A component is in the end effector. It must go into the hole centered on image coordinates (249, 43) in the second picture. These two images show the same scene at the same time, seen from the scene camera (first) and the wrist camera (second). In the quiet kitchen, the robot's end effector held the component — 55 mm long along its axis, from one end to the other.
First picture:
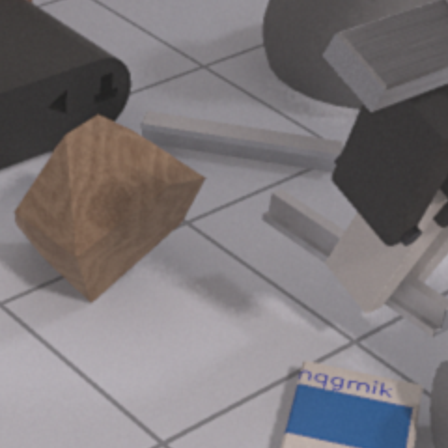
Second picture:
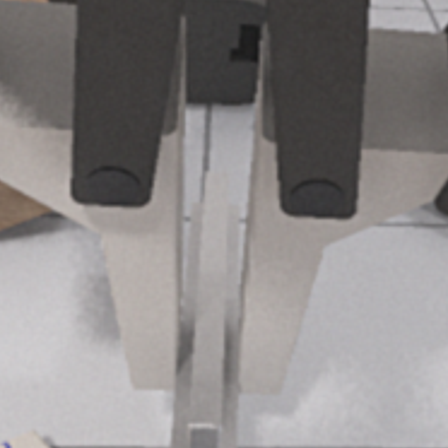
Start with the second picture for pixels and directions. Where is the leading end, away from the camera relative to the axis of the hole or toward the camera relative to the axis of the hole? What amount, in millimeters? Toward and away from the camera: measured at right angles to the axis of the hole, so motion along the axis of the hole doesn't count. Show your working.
The second picture: leading end at (216, 192), hole at (249, 43)
The first picture: leading end at (273, 202), hole at (106, 87)
Let g be the gap along the axis, d the offset away from the second picture's camera, and s the offset to the right in the second picture
s ≈ -5.1 mm
In the second picture it looks 21.4 mm out along the axis: 0.35 g + 0.94 d + 0.03 s = 21.4
In the first picture it looks 48.8 mm out along the axis: 0.75 g + 0.44 d + 0.5 s = 48.8
Solving: g = 70.4 mm, d = -3.3 mm
So: toward, 3.3 mm
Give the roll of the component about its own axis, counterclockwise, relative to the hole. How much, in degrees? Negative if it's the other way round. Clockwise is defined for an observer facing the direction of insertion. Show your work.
Across its leading end, its midline runs from (192, 191) to (240, 194)
Matched to the hole, that would run from (192, 191) to (240, 193)
So it's rolled about 2° clockwise
So: -2
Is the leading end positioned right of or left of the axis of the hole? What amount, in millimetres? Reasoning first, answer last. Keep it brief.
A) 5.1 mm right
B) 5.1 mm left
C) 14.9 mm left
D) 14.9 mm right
Leading end at (216, 192), hole at (249, 43)
Gap along the axis ≈ 71.1 mm
Pushed straight in, it lands at (224, 24)
Its miss has a component of 25.2 px left
Scale that way ≈ 4.9 px/mm
Offset = 25.2 / 4.9 = 5.1 mm
So: B
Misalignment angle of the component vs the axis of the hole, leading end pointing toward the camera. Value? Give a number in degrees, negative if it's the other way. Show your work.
Leading end at (216, 192)
50 mm back along its center line: (205, 418)
If it were straight, that would be at (205, 418)
The difference has a component of 0.0 px away from the camera
At about 7.1 px/mm, that's 0.0 / 7.1 = 0.0 mm
Its rear end leans asin(0.0 / 50) = 0° that way
So: 0
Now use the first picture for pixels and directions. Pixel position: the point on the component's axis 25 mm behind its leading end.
(348, 252)
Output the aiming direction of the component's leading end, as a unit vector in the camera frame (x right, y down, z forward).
[-0.62, -0.53, 0.59]
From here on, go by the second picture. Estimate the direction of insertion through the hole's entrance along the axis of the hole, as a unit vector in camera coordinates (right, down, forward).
[-0.06, -0.56, 0.83]
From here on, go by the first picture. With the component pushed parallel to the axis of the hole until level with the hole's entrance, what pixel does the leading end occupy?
(92, 80)
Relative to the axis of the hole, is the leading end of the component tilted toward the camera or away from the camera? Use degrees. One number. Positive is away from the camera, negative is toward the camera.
0
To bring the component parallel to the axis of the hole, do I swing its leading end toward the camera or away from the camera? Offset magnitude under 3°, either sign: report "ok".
ok
